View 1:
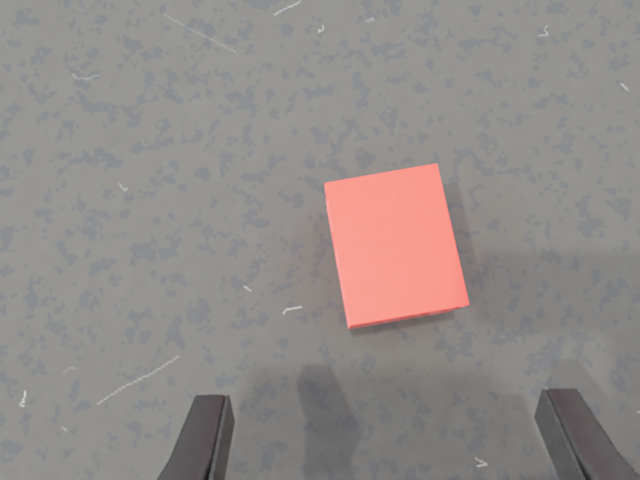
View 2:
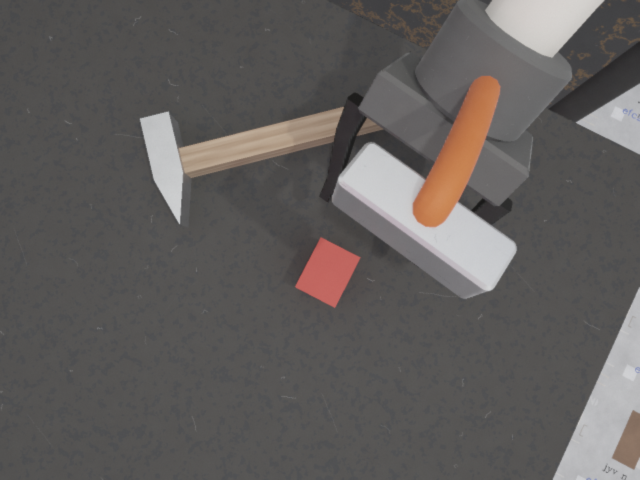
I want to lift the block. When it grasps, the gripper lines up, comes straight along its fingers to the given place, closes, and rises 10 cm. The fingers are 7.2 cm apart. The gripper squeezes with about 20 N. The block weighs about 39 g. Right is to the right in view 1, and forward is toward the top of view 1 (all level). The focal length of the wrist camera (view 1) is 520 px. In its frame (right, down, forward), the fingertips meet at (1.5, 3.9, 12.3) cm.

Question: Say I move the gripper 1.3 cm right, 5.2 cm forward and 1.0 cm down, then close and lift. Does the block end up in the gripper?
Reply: No.

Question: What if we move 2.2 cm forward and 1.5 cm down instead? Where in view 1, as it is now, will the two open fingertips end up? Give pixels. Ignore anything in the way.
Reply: (245, 319) and (510, 313)

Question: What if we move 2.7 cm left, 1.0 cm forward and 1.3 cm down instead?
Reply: (146, 362) and (414, 357)
